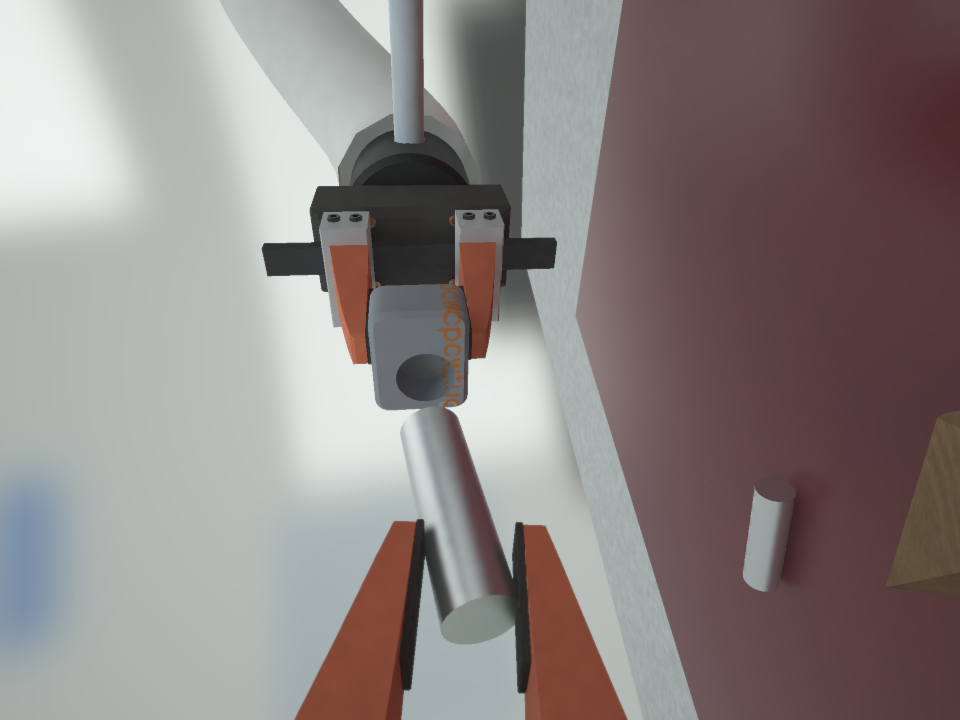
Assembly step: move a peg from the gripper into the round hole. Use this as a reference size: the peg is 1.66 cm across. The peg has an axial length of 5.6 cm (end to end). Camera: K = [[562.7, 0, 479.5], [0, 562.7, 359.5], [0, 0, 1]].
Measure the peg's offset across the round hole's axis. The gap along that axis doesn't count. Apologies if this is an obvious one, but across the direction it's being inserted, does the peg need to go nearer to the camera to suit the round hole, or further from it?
further

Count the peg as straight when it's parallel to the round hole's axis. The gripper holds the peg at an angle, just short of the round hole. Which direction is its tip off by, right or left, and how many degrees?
Left, 8 degrees

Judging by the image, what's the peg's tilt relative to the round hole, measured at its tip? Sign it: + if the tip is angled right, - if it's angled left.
-8°
